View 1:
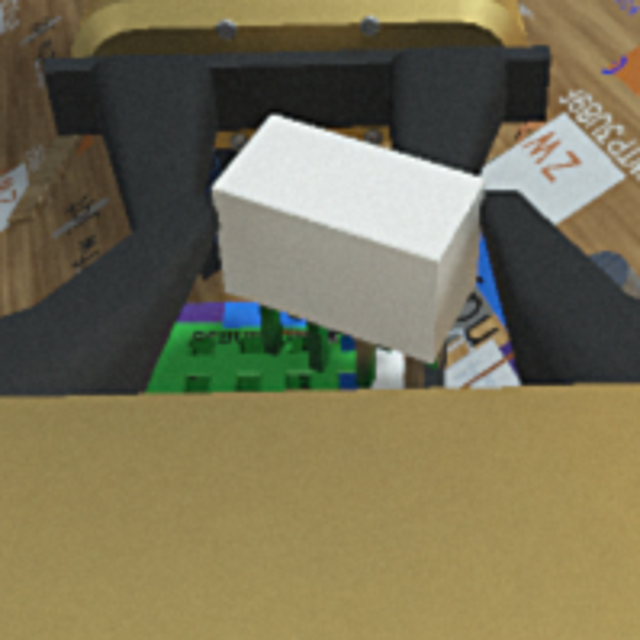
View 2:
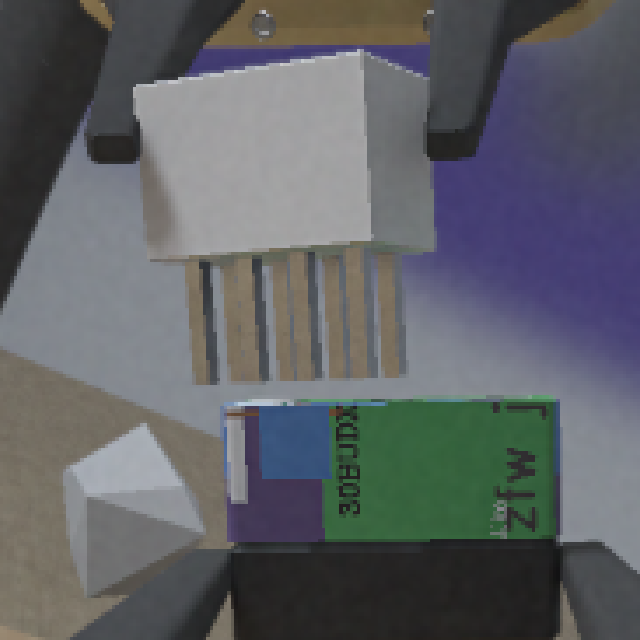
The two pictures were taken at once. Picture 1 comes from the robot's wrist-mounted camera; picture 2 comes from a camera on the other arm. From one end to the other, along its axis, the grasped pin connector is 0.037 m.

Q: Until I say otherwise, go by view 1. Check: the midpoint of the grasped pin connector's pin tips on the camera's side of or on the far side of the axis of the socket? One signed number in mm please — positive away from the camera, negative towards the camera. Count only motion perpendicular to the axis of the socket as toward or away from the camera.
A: -2.6

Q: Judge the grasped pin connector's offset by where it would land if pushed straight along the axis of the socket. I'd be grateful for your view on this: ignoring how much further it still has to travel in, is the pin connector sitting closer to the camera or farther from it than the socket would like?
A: closer

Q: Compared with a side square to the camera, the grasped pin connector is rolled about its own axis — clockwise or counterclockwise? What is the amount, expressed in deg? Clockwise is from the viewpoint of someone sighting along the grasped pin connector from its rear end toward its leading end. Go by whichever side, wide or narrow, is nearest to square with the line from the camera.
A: 26.3° clockwise

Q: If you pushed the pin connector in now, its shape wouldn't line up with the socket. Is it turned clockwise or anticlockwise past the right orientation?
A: It's turned clockwise past it.

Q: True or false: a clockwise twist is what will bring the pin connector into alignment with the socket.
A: False

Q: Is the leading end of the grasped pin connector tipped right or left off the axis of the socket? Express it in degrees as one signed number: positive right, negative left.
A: -1.4

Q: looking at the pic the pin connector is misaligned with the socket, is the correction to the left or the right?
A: to the left

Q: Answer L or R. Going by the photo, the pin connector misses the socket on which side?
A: R

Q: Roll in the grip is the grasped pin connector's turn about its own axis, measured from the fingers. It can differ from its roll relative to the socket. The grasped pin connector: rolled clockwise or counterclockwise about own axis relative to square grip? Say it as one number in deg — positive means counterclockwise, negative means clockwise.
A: -24.6
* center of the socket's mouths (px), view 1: (275, 362)
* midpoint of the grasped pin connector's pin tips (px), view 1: (353, 355)
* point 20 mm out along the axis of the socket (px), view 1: (263, 277)
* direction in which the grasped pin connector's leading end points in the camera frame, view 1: [-0.03, 0.71, 0.70]
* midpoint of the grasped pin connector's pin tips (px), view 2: (300, 380)
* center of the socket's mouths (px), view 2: (396, 400)
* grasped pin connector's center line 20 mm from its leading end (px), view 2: (290, 223)
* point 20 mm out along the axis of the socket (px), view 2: (391, 242)
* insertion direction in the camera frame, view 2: [0.01, 0.98, 0.19]
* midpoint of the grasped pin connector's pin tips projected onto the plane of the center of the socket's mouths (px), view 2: (301, 401)
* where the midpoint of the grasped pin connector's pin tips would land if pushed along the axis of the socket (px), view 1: (354, 366)
